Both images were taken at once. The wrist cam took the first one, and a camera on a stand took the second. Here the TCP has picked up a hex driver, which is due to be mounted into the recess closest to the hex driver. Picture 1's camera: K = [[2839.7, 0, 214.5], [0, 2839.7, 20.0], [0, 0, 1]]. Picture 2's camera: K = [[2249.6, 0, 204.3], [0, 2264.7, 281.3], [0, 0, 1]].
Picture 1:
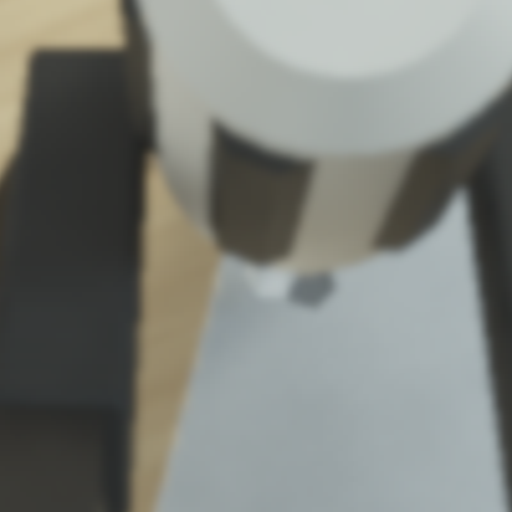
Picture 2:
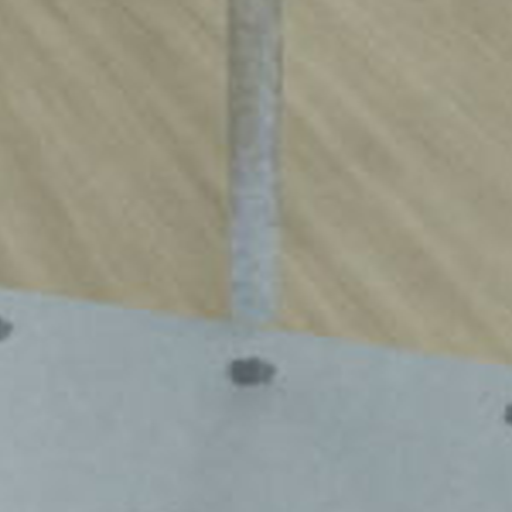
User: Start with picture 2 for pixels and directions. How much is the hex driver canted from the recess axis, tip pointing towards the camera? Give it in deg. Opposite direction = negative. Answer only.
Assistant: 0.0
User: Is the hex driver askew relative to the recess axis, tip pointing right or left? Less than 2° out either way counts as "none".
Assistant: none
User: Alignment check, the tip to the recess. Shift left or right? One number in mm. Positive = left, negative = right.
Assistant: 0.4
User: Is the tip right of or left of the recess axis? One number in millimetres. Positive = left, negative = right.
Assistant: -0.4
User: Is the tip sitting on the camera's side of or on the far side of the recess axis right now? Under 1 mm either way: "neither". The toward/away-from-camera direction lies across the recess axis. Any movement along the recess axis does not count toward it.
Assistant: Far side
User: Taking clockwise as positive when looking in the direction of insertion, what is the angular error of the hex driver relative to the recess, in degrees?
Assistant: -13.7°
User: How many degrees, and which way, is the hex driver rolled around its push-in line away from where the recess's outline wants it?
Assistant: 13.7° counterclockwise.
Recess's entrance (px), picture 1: (308, 282)
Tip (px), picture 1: (271, 273)
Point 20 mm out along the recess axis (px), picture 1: (318, 254)
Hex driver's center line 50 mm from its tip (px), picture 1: (290, 189)
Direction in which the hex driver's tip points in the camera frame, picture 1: [-0.01, 0.21, 0.98]
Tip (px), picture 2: (254, 315)
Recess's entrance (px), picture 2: (249, 371)
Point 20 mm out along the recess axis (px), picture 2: (250, 172)
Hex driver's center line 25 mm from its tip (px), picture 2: (255, 60)
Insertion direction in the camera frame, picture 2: [0.01, 0.87, 0.49]
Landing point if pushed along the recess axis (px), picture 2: (254, 351)
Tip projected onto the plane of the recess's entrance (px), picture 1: (270, 278)
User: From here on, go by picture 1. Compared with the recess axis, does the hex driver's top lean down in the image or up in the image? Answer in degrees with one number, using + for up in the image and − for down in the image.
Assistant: 0.0
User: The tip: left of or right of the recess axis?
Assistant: Left
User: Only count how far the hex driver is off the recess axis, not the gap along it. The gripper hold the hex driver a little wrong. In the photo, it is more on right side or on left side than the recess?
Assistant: Left side
